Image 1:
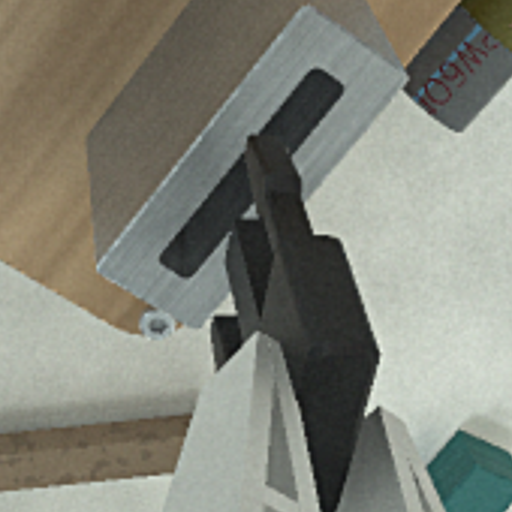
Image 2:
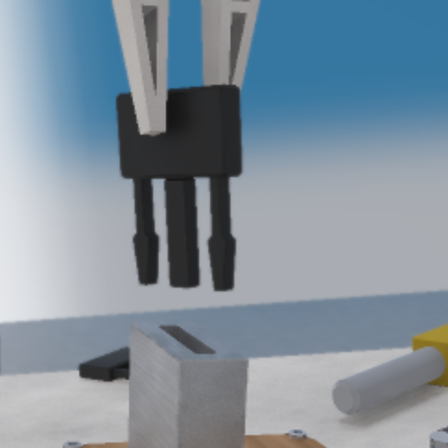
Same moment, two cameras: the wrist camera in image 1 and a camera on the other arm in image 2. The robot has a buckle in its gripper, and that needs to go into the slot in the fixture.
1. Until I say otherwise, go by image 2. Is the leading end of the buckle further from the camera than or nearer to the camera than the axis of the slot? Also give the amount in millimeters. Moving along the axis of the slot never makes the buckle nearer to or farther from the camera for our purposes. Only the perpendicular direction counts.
Further, 3.2 mm
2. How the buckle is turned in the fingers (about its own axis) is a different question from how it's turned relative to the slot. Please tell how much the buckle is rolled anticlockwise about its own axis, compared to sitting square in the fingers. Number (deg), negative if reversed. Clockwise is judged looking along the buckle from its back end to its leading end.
29
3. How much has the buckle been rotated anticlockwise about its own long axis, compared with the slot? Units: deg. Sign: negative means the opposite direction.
29
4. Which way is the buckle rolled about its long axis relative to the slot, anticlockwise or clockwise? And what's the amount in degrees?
Anticlockwise, 29°
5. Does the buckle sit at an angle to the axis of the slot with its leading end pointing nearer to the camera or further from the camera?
Nearer
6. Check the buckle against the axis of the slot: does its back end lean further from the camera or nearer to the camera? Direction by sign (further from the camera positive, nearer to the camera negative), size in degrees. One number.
2
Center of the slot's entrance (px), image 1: x=250, y=175
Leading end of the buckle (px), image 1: x=245, y=238
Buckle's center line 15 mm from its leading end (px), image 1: x=263, y=307
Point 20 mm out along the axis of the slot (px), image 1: x=270, y=248
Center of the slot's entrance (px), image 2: x=186, y=338
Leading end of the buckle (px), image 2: x=184, y=287
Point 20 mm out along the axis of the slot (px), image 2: x=189, y=260
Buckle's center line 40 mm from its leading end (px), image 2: x=177, y=123
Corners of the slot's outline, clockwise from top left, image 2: x=157, y=325, x=177, y=325, x=218, y=353, x=195, y=354
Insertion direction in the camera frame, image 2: [-0.04, 0.96, 0.29]
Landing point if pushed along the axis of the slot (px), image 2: x=183, y=336
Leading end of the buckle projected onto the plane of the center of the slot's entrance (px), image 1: x=233, y=193
